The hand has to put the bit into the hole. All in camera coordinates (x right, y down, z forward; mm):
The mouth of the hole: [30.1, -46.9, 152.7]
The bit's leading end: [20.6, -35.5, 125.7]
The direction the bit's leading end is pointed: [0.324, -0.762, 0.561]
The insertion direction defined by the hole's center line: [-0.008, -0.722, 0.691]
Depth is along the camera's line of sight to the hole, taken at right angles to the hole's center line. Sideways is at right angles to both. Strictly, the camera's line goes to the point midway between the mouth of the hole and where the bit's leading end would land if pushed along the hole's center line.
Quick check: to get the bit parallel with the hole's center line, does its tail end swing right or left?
right

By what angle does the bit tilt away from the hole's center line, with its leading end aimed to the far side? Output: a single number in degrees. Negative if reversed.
0

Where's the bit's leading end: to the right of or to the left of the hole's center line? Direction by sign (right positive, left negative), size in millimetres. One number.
-5.1

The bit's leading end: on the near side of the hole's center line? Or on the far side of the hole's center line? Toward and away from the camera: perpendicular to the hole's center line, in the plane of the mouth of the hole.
near side
